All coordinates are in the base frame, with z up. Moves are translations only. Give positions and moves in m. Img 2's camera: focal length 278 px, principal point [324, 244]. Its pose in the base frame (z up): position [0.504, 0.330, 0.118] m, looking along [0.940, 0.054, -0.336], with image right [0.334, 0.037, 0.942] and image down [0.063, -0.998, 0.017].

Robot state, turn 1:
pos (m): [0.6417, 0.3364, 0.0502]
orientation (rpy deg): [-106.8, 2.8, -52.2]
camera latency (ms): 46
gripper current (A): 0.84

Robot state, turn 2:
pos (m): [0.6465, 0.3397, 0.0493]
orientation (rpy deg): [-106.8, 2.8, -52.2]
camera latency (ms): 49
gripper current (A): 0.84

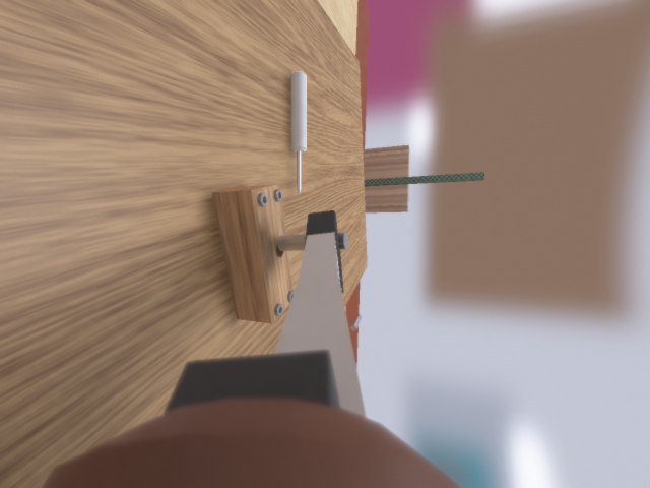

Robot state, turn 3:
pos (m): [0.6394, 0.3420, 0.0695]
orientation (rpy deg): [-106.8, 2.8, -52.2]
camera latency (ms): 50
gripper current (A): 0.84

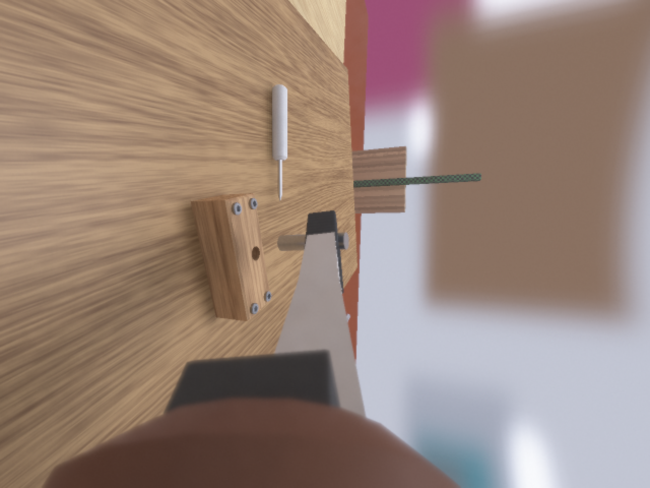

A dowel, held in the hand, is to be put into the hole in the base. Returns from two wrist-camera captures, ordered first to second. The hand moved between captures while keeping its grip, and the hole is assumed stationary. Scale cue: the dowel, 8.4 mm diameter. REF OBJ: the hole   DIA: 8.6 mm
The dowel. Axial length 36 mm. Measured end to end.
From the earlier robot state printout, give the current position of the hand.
[0.6394, 0.3420, 0.0695]

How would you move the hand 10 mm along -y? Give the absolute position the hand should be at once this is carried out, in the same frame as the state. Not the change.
[0.6394, 0.3320, 0.0695]
